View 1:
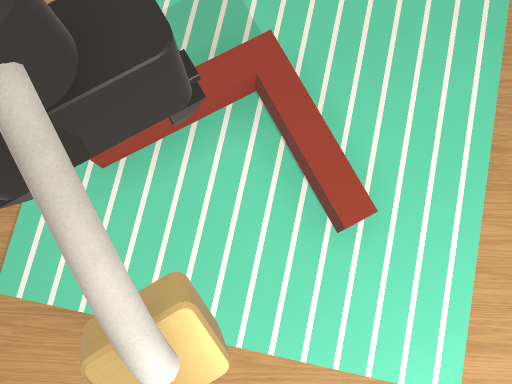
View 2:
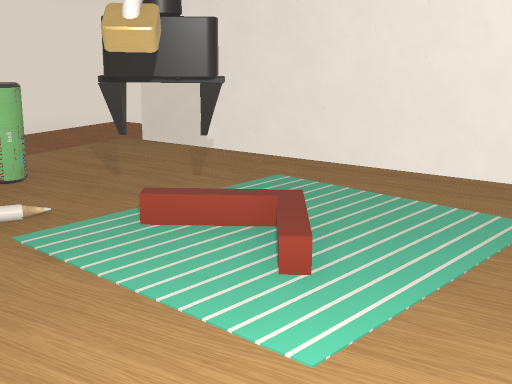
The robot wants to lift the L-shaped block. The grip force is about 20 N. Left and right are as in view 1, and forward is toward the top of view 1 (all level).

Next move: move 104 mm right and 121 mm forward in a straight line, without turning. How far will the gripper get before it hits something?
All the way
